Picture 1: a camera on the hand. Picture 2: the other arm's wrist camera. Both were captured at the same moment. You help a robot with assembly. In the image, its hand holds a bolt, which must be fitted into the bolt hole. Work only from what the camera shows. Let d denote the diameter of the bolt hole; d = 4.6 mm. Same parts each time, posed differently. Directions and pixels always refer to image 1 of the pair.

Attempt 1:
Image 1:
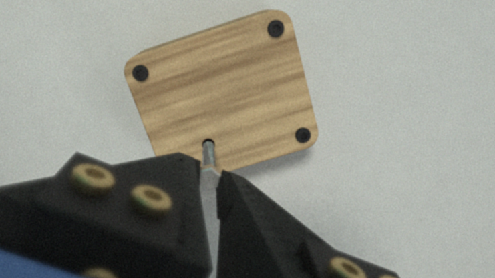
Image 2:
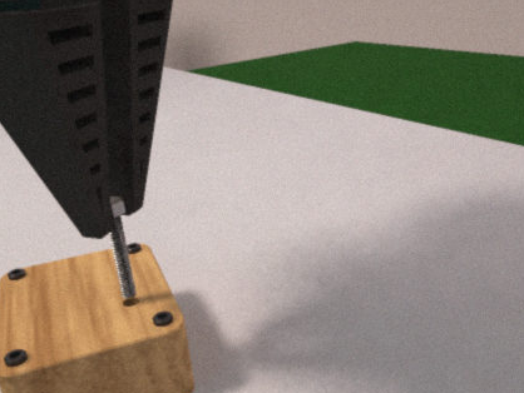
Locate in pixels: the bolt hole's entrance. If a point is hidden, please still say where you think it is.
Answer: (208, 144)
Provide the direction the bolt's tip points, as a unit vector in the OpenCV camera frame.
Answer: [0.00, -0.33, 0.94]
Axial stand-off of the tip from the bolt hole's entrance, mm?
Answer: 2.2 mm

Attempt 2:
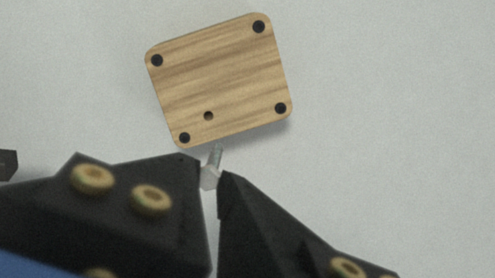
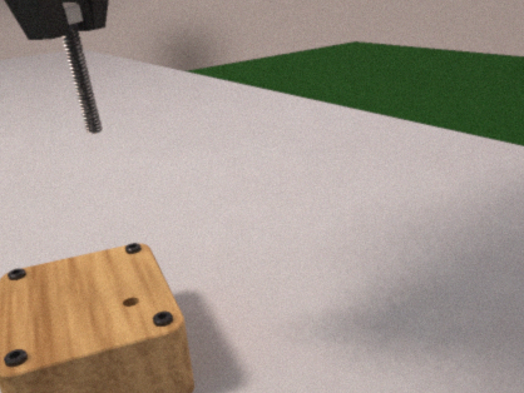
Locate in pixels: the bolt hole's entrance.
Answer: (208, 115)
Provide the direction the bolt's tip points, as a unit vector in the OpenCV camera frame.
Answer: [0.12, -0.32, 0.94]
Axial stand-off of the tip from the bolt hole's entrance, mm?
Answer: 47.4 mm

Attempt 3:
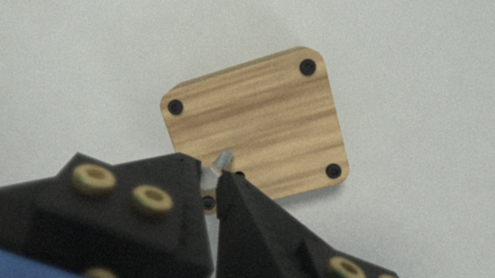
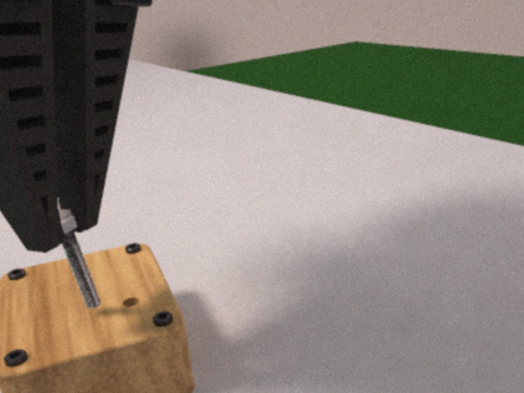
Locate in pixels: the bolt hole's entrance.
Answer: (239, 177)
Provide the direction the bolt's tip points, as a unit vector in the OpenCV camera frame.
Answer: [0.23, -0.23, 0.95]
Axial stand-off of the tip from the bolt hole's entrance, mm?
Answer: 2.9 mm

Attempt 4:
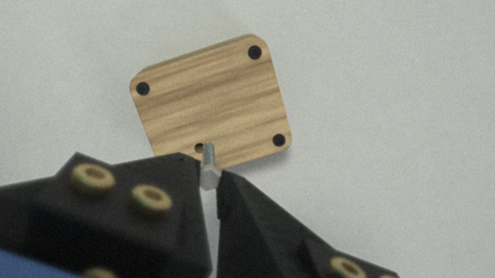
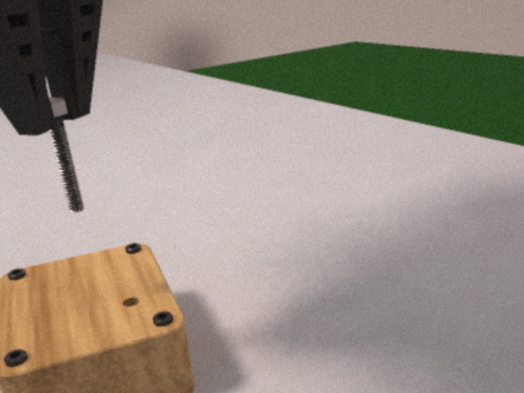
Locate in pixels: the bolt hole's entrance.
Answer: (200, 148)
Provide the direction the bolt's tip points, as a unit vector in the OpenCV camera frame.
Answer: [0.00, -0.33, 0.94]
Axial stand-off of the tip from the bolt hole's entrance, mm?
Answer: 27.2 mm

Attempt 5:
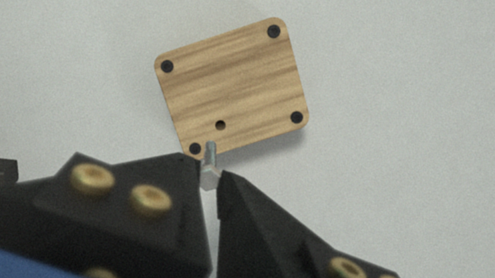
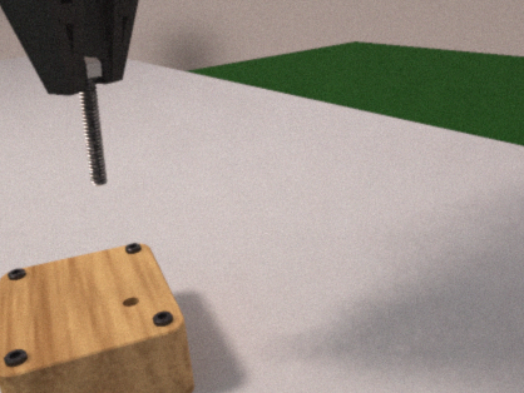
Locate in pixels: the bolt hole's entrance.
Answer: (220, 125)
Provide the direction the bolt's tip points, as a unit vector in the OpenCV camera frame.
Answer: [0.03, -0.35, 0.93]
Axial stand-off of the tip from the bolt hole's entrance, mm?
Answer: 36.8 mm

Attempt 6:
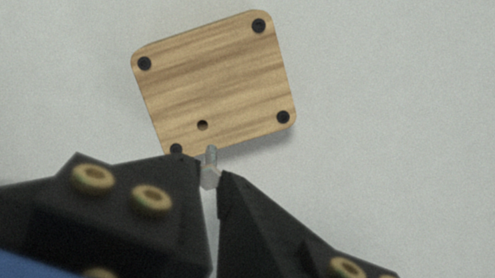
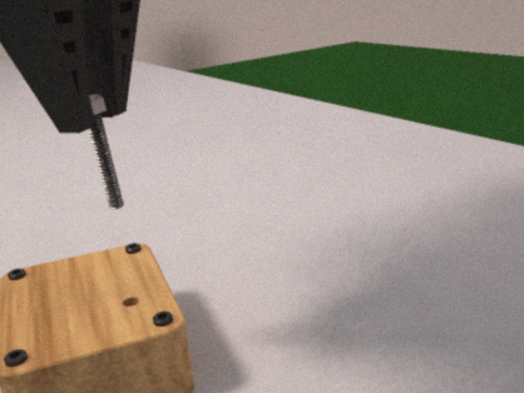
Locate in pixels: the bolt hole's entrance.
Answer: (202, 125)
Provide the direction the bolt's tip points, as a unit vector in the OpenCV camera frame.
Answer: [0.04, -0.30, 0.95]
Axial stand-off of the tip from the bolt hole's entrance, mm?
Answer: 27.3 mm
